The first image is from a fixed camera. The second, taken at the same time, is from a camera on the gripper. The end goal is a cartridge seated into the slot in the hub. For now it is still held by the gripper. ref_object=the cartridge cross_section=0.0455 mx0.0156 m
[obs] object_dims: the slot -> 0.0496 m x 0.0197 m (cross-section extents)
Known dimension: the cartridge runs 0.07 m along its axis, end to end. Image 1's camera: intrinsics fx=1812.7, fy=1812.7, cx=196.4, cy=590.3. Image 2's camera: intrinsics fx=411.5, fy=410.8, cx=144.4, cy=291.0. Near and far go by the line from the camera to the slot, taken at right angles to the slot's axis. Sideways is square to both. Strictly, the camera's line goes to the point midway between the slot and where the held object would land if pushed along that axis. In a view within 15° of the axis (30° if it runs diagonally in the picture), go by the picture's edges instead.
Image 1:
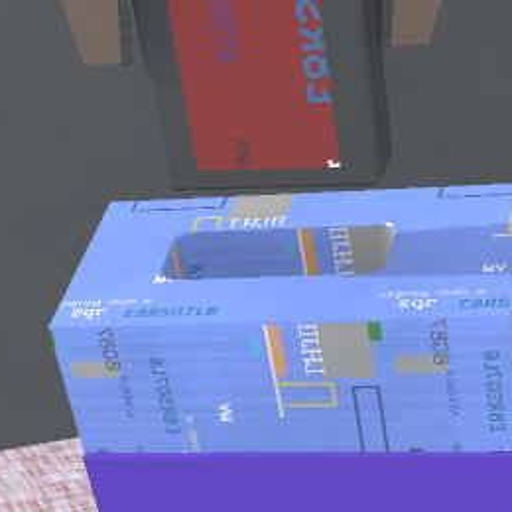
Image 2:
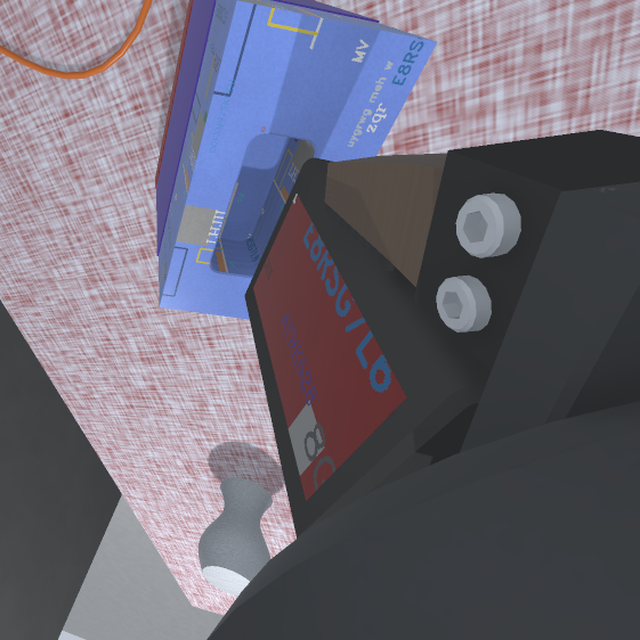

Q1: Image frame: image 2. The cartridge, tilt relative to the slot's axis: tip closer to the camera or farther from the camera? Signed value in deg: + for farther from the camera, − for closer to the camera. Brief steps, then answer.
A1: Tip at [297, 240]
50 mm back along its center line: [362, 387]
If it were straight, that would be at [371, 390]
The difference has a component of 5.3 px closer to the camera
At about 3.22 px/mm, that's 5.3 / 3.22 = 1.6 mm
Its tail end leans asin(1.6 / 50) = 2° that way, so its tip points farther from the camera
=> 2
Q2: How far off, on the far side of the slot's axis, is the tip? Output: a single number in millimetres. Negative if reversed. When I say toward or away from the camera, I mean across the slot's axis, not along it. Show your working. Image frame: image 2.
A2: Image 2: tip at [297, 240], slot at [257, 214]
Image 1: tip at [280, 172], slot at [277, 250]
Let g be the gap along the axis, d the offset away from image 2's camera, and s the offset to the right in image 2
s ≈ 7.0 mm
In image 2 it looks 10.6 mm out along the axis: 0.53 g + 0.85 d - 0.04 s = 10.6
In image 1 it looks 15.4 mm out along the axis: 0.86 g - 0.2 d - 0.47 s = 15.4
Solving: g = 21.6 mm, d = -0.7 mm
=> -0.7
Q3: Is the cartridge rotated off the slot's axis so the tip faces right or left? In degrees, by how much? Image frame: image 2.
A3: right, 1°
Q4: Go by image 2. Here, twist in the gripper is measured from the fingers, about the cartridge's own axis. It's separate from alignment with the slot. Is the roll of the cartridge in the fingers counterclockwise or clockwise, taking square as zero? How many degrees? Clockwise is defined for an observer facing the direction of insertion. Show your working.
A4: Across its tip, its midline runs from [274, 235] to [319, 244]
Square in the fingers, that would run from [272, 242] to [321, 237]
So it's rolled about 19° clockwise
=> clockwise, 19°
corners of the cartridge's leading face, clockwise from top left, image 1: [189, 160], [387, 154], [376, 185], [173, 190]
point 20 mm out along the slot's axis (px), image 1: [262, 168]
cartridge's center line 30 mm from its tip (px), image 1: [259, 34]
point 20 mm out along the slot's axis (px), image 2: [271, 249]
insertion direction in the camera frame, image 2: [0.02, -0.64, 0.77]
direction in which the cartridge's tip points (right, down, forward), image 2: [0.05, -0.63, 0.78]
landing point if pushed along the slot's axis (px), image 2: [278, 202]
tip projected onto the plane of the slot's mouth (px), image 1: [295, 262]
